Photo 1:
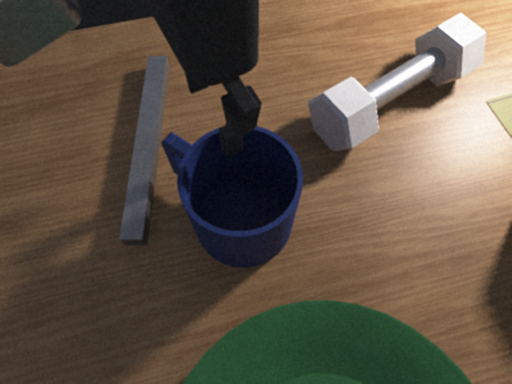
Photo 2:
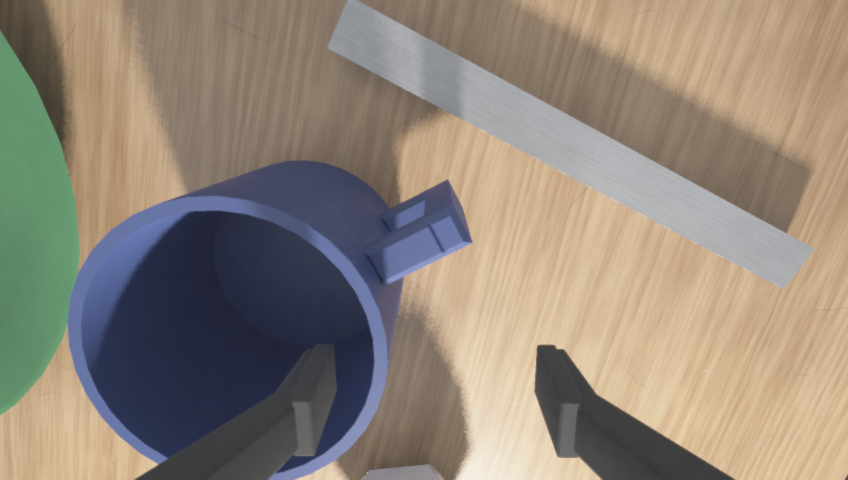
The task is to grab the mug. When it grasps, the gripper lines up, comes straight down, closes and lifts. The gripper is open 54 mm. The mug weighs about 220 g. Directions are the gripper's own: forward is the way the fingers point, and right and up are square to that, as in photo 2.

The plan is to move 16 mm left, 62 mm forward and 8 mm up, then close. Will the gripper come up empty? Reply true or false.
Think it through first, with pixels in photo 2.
Open fingertips: (324, 268) and (462, 268)
Their height above the table: 17 mm
Way in: clear.
The fingers overlap it by 65 mm from their tips.
Width at the pads: 4 mm
Once gripped, the pads press on it head-on.
Weight: about 220 g
Center of mass: (297, 281), 35 mm horizontally from the middle of where it's gripped
The pads can hold that.
Answer: false

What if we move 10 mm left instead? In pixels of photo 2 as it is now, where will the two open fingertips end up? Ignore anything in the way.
(299, 367) and (497, 368)

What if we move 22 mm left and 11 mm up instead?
(251, 331) and (453, 332)

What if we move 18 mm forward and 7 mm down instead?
(348, 357) and (522, 358)

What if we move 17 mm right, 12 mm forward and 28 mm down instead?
(401, 429) and (576, 431)

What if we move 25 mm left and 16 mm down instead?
(249, 418) and (440, 419)

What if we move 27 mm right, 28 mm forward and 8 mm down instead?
(433, 344) and (598, 345)
